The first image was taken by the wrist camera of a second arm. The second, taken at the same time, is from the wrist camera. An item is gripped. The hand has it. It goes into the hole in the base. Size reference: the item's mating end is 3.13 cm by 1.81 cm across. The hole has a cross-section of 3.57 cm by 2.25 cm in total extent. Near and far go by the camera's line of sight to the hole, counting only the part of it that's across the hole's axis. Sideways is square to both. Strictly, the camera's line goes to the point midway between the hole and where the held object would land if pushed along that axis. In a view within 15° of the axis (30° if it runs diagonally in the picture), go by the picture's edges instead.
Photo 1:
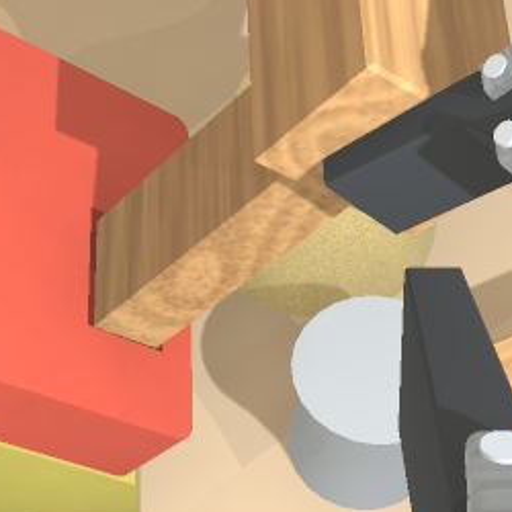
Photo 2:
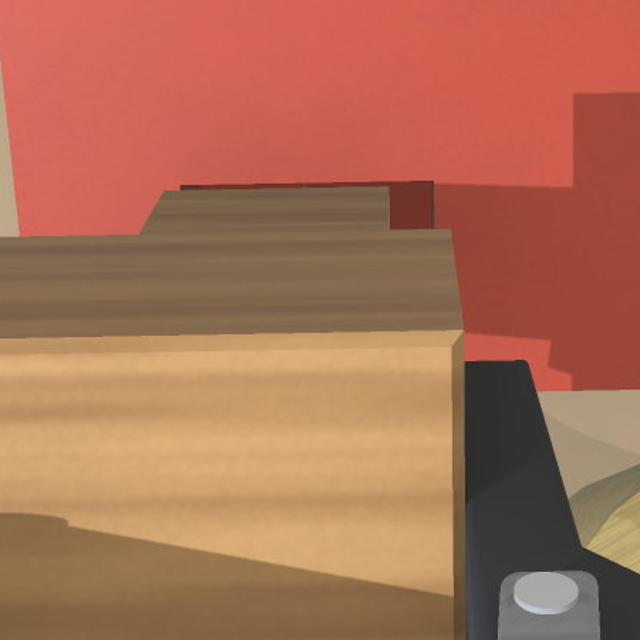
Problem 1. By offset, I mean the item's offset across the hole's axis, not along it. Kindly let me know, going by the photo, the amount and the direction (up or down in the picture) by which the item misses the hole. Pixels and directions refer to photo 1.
Down, 1 mm
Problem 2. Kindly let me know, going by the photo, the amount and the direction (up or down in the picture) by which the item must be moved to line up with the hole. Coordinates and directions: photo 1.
Up, 1 mm
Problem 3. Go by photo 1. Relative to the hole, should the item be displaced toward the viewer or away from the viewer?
Away from the viewer
